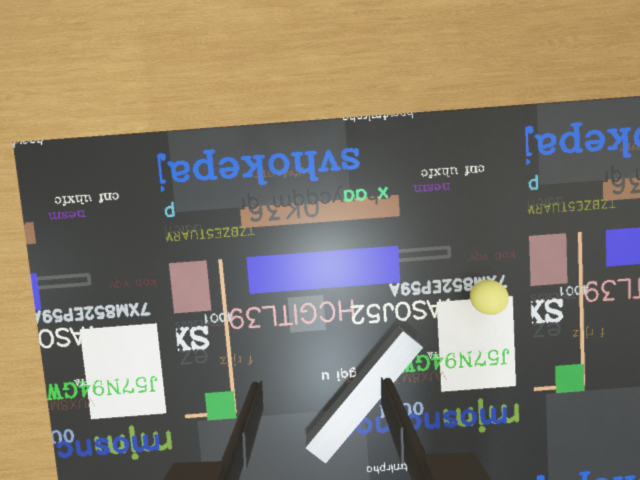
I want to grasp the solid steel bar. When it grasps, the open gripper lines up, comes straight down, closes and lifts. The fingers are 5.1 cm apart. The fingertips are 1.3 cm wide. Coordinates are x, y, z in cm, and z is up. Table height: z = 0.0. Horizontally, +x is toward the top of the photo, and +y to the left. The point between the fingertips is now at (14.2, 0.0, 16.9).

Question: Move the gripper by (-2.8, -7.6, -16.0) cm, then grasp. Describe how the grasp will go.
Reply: A finger catches its edge, and pushes it aside.

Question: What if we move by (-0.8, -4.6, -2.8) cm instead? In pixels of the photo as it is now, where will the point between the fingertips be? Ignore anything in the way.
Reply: (409, 378)

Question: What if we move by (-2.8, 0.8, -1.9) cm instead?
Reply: (304, 427)
